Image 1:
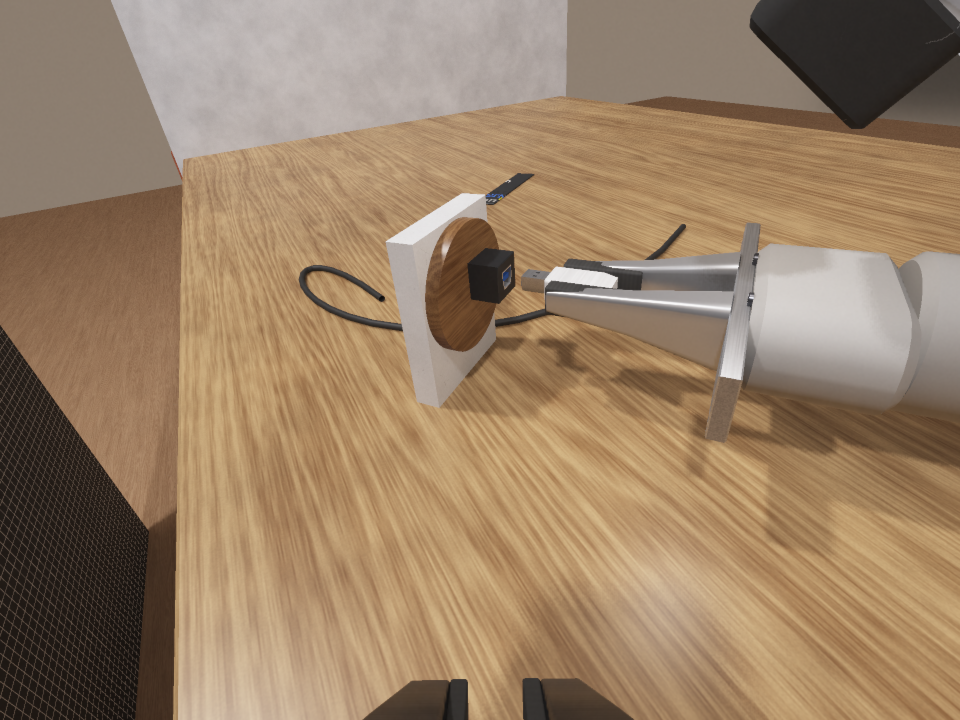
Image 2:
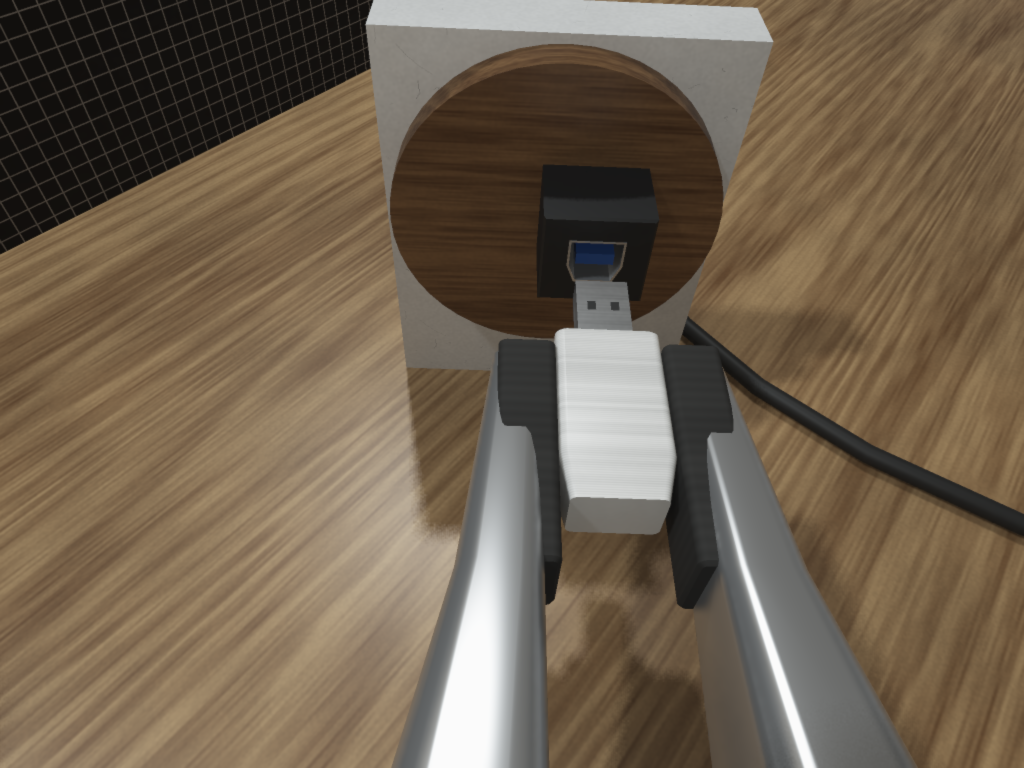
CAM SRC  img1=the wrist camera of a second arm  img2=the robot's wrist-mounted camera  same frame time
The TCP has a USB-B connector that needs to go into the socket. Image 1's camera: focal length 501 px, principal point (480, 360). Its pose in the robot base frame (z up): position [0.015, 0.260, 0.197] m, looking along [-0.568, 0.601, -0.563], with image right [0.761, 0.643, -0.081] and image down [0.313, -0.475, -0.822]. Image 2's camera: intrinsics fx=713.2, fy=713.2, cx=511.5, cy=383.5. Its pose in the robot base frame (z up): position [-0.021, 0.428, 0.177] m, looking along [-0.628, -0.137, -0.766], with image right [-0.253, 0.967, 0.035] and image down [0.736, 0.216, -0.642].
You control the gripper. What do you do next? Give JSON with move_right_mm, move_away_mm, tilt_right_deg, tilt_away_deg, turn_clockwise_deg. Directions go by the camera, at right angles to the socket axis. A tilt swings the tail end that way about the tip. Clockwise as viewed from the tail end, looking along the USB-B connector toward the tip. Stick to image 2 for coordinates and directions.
{"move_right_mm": 0.0, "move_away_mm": -0.2, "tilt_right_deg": 0, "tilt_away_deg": 0, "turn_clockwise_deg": 0}
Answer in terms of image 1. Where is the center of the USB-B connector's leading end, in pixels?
(524, 280)
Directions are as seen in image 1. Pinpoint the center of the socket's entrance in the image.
(507, 277)
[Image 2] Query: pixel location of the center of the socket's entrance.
(594, 262)
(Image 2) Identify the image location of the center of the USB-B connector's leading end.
(598, 297)
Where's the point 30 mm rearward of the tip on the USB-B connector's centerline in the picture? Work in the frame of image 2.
(611, 453)
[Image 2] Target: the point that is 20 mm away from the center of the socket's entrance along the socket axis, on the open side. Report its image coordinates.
(602, 350)
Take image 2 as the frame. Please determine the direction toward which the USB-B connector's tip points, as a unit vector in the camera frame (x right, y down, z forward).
[0.02, -0.77, 0.64]
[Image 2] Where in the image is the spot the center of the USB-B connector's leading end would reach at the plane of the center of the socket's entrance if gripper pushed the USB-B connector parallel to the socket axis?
(595, 263)
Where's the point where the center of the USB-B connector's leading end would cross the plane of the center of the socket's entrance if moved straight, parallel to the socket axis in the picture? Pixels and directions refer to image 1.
(507, 277)
